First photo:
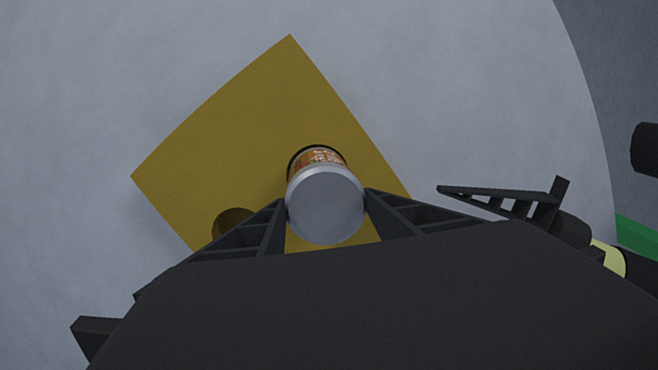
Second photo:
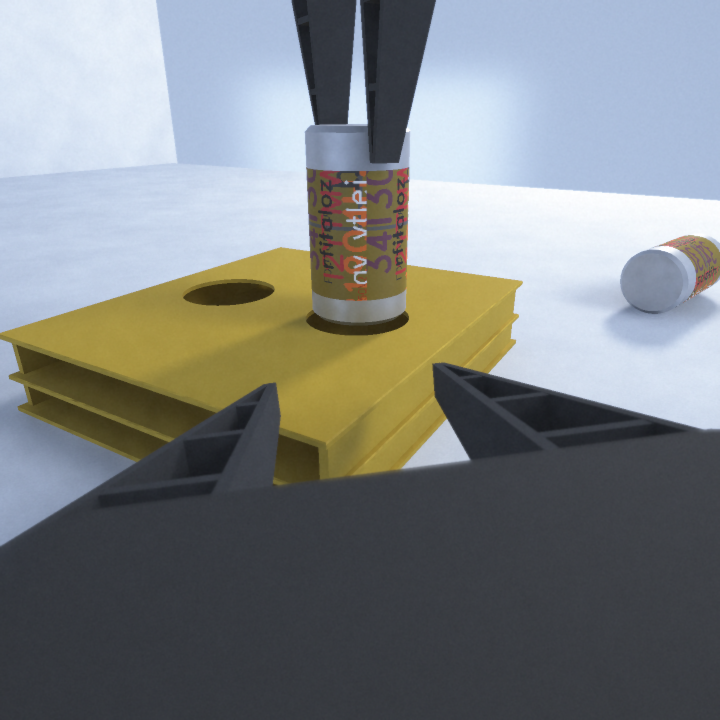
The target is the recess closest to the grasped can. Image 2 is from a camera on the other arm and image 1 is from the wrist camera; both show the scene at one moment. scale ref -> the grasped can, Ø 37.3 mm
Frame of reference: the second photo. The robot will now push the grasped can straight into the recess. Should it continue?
Yes. It's lined up and straight, so slide it straight in.
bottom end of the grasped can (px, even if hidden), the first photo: [318, 175]
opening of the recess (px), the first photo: [317, 175]
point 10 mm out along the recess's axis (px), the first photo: [318, 178]
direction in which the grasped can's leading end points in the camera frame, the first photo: [-0.08, -0.24, 0.97]
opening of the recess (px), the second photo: [357, 316]
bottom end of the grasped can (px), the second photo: [359, 311]
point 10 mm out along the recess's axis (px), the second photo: [357, 292]
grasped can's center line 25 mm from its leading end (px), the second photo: [358, 249]
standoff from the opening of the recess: 2.4 mm
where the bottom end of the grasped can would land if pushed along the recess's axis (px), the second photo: [359, 316]
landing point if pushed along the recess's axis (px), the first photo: [318, 174]
